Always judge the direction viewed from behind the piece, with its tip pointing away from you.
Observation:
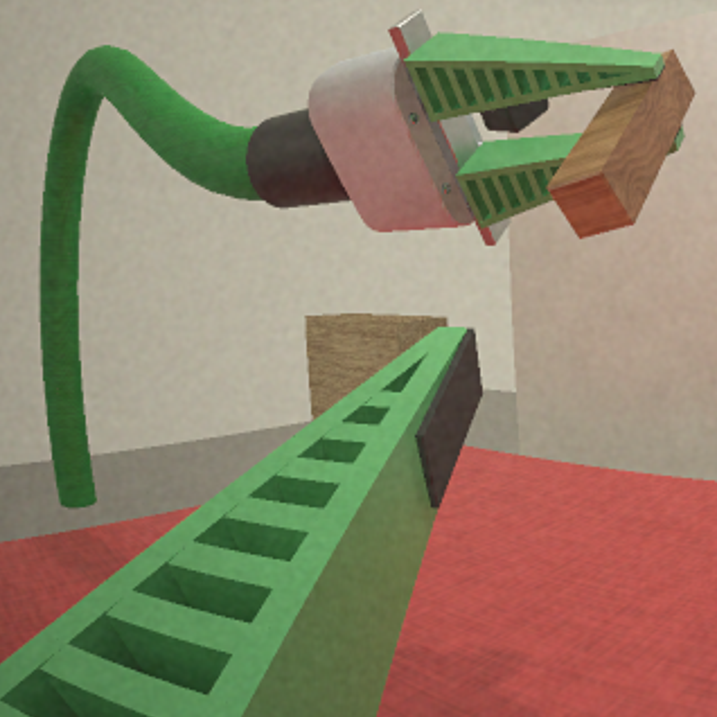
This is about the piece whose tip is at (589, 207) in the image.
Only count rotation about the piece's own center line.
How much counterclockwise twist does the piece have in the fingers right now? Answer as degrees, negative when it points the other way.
-12
